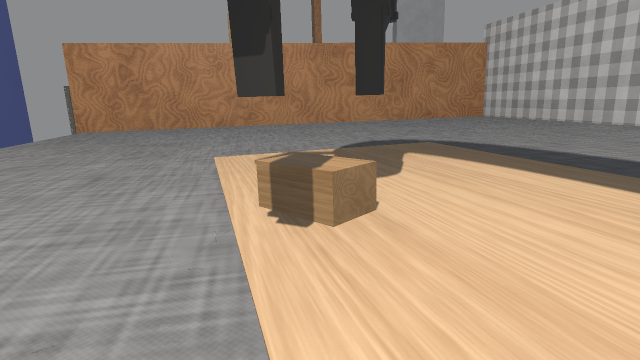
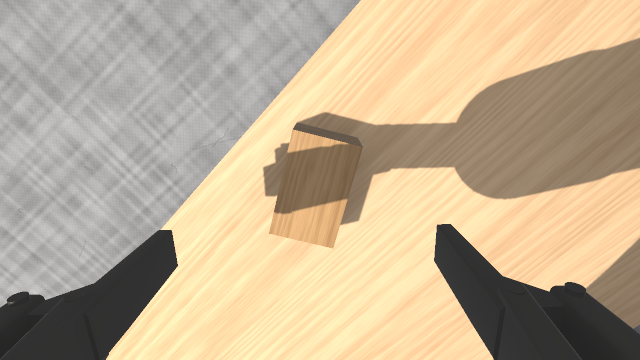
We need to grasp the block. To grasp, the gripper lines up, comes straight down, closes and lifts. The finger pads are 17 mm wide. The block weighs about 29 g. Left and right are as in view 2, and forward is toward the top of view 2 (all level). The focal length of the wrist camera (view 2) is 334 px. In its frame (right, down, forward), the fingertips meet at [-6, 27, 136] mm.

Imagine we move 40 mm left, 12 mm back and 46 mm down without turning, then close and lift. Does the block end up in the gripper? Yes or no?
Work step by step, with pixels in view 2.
Open fingertips: [142, 227] and [333, 223]
Their height above the table: 13 mm
Way in: a finger hits the block at [334, 218].
Answer: No
